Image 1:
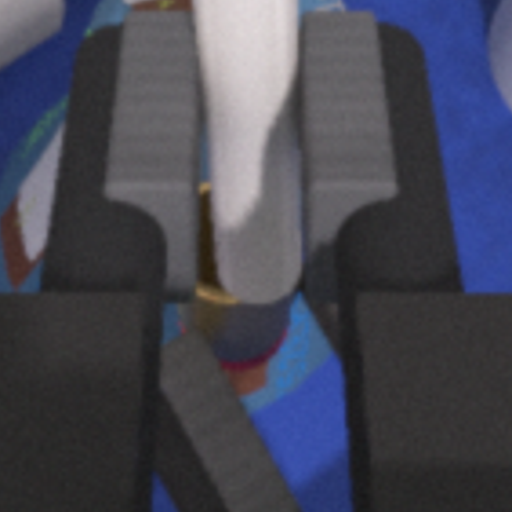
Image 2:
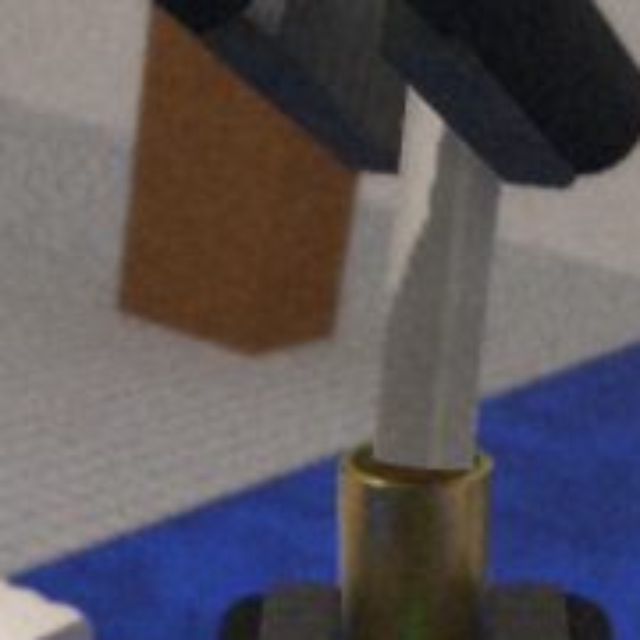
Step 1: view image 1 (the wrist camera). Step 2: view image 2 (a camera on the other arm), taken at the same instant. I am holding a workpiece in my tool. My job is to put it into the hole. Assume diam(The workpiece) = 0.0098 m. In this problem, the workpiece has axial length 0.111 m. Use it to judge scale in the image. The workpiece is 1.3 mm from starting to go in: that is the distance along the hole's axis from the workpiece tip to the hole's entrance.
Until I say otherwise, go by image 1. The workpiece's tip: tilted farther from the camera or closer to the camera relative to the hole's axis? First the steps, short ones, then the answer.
If it were straight, the workpiece would be seen about 16° from end-on
It's seen about 30° from end-on
Its back end leans 30 - 16 = 14° farther from the camera, so its tip points closer to the camera
Final answer: Closer

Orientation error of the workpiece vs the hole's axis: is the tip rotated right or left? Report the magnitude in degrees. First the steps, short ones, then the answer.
Tip at (259, 266)
30 mm back along its center line: (251, 117)
If it were straight, that would be at (260, 181)
The difference has a component of 7.4 px left
At about 9.88 px/mm, that's 7.4 / 9.88 = 0.7 mm
Its back end leans asin(0.7 / 30) = 1° that way, so its tip points right
Final answer: Right, 1°

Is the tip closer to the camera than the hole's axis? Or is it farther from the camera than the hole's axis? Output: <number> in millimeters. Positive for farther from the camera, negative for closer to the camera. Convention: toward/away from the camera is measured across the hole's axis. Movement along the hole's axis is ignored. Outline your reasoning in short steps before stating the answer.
Image 1: tip at (259, 266), hole at (231, 236)
Image 2: tip at (422, 462), hole at (414, 459)
Let g be the gap along the axis, d the offset away from image 1's camera, and s the offset to the right in image 1
s ≈ 3.2 mm
In image 1 it looks -3.5 mm out along the axis: 0.29 g + 0.96 d - 0.03 s = -3.5
In image 2 it looks -0.3 mm out along the axis: 0.95 g + 0.27 d - 0.16 s = -0.3
Solving: g = 1.3 mm, d = -4.0 mm
Final answer: -4.0
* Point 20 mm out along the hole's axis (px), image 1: (229, 181)
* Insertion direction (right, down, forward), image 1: [0.01, 0.46, 0.89]
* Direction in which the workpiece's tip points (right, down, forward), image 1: [0.04, 0.66, 0.75]
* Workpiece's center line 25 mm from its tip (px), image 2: (448, 201)
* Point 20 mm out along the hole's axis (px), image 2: (414, 261)
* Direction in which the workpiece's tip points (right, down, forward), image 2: [-0.10, 0.98, 0.17]
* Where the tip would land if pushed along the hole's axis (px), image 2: (422, 475)
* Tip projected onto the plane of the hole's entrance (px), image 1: (259, 269)
